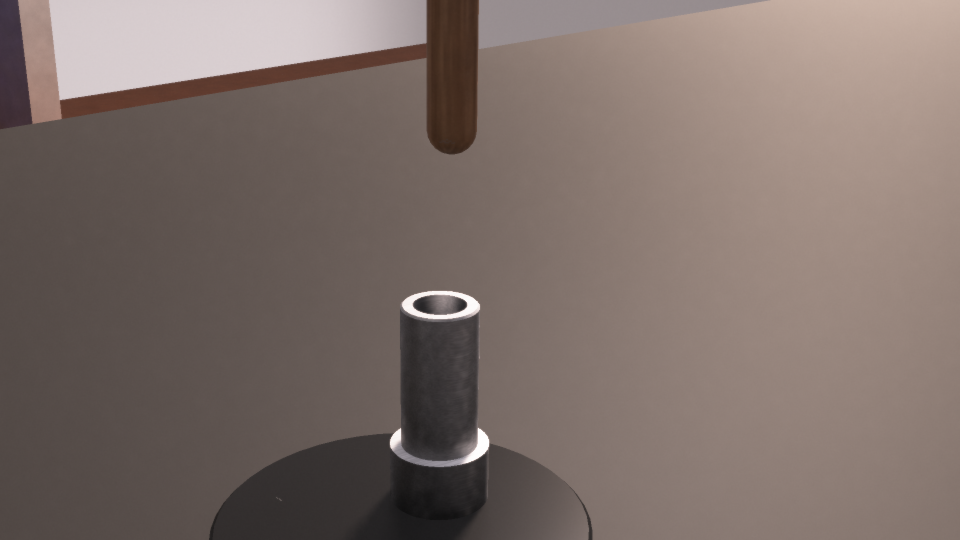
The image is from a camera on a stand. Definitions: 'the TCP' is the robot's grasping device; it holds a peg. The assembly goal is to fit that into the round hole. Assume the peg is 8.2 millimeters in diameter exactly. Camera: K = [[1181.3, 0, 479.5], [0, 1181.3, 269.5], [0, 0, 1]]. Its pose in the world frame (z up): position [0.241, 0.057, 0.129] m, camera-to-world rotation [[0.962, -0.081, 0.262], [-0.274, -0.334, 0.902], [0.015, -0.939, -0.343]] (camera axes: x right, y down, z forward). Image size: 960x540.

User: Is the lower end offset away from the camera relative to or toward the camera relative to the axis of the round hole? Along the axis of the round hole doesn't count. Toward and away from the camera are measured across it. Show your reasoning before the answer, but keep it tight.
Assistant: Lower end at (451, 153), round hole at (440, 304)
Gap along the axis ≈ 27.4 mm
Pushed straight in, it lands at (450, 309)
Its miss has a component of 4.8 px toward the camera
Scale that way ≈ 2.17 px/mm
Offset = 4.8 / 2.17 = 2.2 mm
So: toward
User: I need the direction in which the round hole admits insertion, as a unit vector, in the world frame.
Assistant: [0.00, 0.00, -1.00]
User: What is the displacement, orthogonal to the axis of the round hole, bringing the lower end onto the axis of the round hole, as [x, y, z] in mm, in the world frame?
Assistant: [-1.2, 2.6, 0.0]
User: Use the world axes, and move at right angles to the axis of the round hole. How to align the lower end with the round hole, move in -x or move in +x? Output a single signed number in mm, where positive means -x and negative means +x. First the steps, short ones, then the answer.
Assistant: Move right ≈ -1.8 mm, along [0.97, -0.25, 0.00]
Move away from the camera ≈ 2.2 mm, along [0.25, 0.97, 0.00]
x: -1.8 × 0.97 + 2.2 × 0.25 = -1.2 mm
So: 1.2
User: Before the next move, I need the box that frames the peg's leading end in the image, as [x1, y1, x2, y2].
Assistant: [440, 150, 463, 156]
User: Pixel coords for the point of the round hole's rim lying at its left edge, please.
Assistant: (412, 304)
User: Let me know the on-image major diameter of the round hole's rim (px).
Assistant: 55
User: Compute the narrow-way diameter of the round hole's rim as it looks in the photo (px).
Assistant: 20
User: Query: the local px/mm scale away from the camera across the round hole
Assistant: 2.1
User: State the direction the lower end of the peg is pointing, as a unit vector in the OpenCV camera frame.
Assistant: [-0.01, 0.94, 0.34]
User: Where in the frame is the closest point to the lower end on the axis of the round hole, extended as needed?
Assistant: (440, 149)
